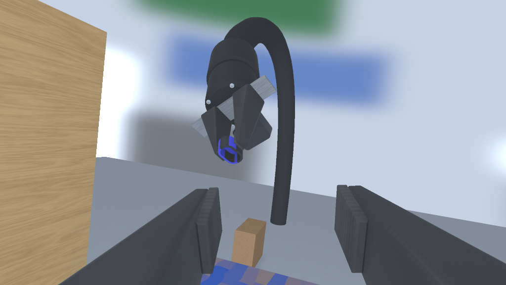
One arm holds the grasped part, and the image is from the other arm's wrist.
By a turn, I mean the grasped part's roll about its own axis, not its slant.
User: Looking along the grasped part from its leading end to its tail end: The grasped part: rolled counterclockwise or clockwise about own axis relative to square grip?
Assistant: counterclockwise
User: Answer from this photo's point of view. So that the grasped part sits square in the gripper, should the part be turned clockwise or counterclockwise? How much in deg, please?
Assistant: clockwise, 5 degrees
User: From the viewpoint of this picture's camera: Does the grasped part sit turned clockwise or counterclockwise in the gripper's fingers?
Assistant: counterclockwise
